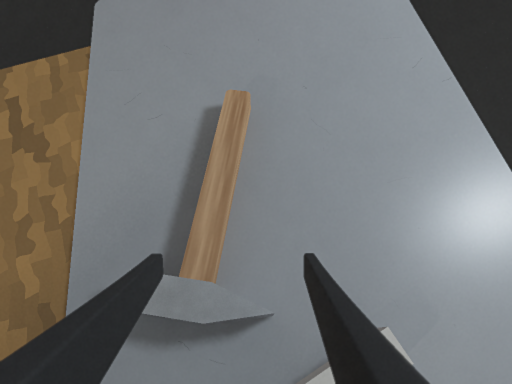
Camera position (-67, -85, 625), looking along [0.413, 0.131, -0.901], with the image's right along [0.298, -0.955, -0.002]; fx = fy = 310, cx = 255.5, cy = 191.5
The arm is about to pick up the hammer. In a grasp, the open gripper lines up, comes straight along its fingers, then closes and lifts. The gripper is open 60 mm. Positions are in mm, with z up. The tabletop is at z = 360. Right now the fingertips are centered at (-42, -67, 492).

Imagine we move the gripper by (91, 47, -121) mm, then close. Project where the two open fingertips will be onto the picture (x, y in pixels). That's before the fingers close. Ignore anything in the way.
(193, 183) and (259, 183)

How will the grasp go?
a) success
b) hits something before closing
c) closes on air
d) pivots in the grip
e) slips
d
